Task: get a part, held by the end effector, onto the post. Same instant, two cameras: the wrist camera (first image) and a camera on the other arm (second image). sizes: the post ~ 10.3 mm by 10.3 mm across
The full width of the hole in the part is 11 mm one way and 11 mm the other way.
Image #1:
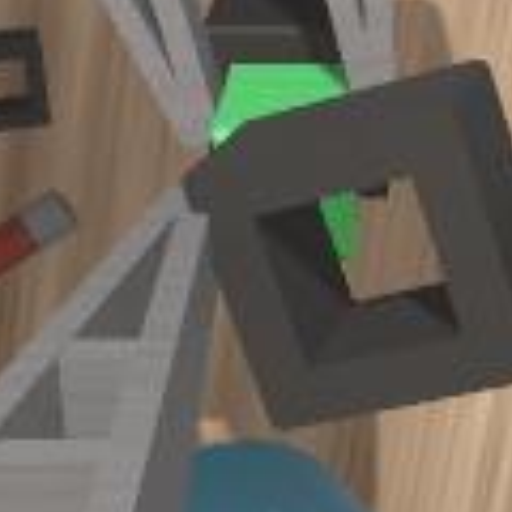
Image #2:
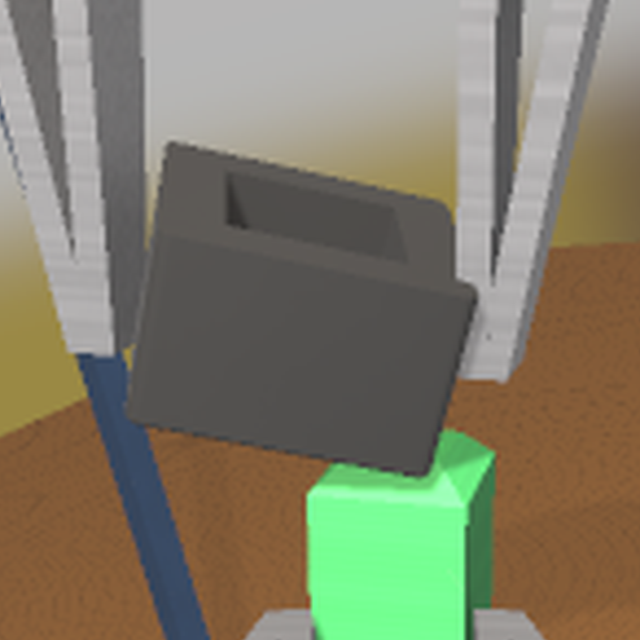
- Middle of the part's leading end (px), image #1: (400, 215)
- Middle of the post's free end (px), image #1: (283, 206)
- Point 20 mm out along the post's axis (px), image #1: (267, 319)
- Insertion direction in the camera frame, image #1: [-0.01, -0.37, 0.93]
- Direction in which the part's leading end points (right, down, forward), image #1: [0.25, -0.36, 0.90]
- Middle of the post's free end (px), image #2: (403, 444)
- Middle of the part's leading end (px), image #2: (276, 392)
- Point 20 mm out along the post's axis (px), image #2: (402, 123)
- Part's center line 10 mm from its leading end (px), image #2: (308, 243)
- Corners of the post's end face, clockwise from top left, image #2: (368, 425), (460, 431), (441, 464), (344, 457)
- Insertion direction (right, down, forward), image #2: [0.01, 0.89, 0.46]
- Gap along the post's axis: 3 mm
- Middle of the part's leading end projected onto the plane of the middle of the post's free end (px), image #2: (277, 437)
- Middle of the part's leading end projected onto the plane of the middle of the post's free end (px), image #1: (400, 200)
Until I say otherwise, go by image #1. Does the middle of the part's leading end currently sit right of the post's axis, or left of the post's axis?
Right
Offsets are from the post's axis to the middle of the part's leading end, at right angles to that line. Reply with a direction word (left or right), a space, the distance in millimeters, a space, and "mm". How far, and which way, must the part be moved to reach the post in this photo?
left 8 mm
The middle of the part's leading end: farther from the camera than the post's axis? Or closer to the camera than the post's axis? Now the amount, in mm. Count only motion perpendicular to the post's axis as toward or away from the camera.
Closer, 1 mm
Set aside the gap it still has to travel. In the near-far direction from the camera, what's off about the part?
It's too near the camera.
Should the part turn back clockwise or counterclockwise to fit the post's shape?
clockwise
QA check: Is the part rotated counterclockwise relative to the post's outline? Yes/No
Yes
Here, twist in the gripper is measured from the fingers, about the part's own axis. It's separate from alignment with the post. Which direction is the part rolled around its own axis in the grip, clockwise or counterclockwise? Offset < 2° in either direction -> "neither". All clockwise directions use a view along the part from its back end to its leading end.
Counterclockwise
